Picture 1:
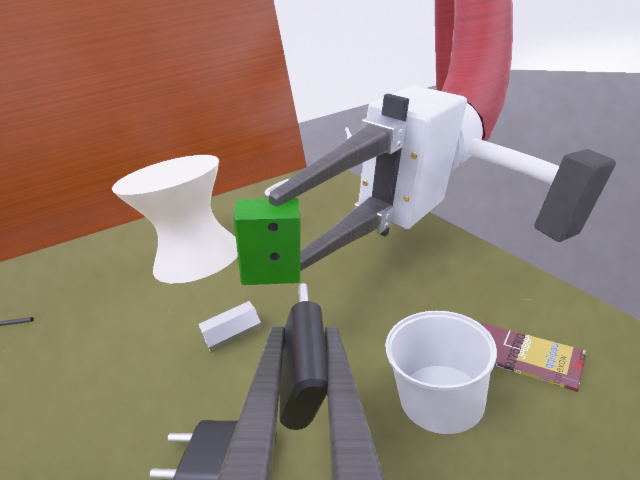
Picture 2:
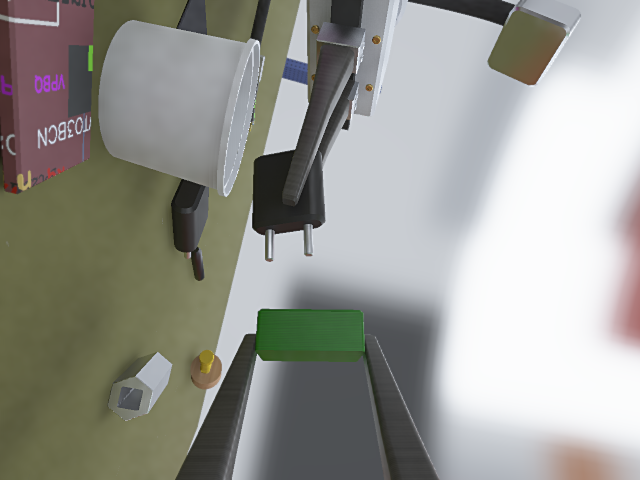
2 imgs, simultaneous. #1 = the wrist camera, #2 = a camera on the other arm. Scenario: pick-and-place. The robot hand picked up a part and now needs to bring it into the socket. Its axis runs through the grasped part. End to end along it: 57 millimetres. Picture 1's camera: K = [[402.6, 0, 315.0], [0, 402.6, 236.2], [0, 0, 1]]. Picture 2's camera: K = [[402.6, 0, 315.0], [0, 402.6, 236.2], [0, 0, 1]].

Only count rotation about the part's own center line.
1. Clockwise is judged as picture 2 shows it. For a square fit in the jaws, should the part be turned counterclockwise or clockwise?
clockwise
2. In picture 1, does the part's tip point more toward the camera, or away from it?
away
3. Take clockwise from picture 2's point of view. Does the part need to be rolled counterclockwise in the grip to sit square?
no
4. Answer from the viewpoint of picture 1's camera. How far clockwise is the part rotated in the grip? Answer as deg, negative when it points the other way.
14.1
